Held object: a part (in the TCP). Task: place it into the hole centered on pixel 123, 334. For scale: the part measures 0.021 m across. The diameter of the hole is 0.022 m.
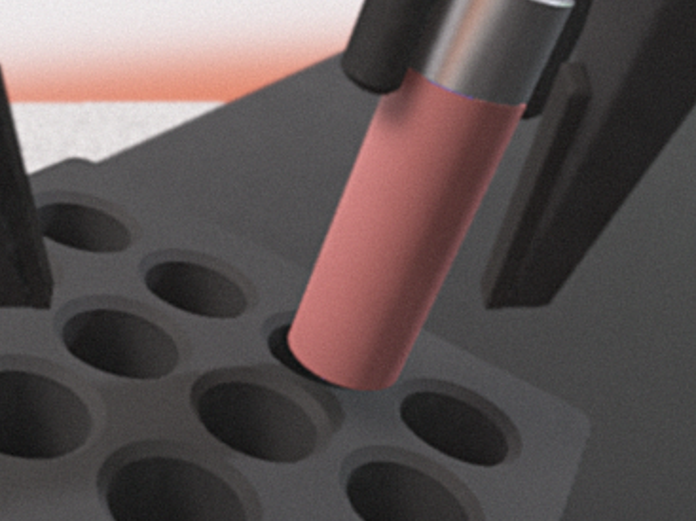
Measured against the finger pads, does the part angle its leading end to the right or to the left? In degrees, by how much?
Right, 1 degree

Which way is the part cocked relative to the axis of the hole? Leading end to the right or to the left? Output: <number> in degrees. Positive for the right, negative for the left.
0

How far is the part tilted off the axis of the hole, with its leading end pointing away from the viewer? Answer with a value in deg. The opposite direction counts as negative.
0

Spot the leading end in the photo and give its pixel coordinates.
(343,355)

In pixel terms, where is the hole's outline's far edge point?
(139,306)

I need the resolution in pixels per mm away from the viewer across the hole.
3.1

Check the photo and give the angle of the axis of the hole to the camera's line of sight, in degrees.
57 degrees

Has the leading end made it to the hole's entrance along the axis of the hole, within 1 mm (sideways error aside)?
No

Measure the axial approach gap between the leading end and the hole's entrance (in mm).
8.7 mm

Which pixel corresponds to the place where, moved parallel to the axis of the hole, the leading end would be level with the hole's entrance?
(327,392)

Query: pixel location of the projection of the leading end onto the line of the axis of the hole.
(135,295)
